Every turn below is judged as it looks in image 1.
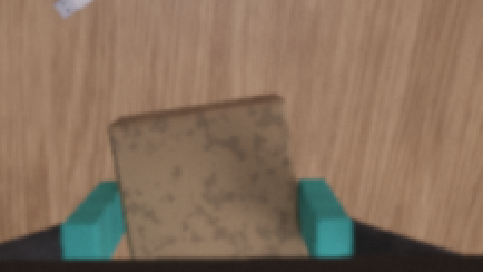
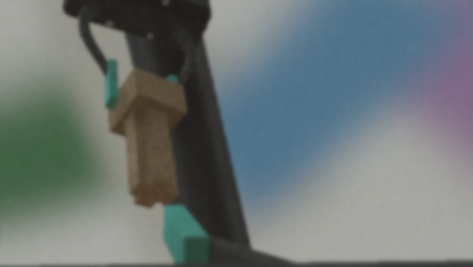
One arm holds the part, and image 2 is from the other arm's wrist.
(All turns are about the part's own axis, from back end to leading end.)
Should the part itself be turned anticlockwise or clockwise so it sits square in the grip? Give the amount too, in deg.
Clockwise, 7°
